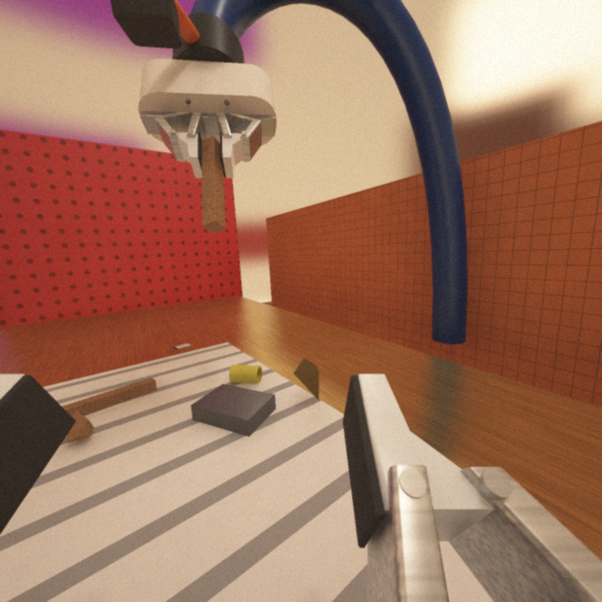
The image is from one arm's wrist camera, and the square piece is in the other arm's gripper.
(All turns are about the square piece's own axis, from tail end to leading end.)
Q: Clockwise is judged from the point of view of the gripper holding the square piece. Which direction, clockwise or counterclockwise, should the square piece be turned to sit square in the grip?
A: counterclockwise

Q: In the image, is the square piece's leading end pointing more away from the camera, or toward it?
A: toward

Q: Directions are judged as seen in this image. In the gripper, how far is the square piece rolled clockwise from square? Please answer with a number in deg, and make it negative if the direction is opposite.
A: -27.7
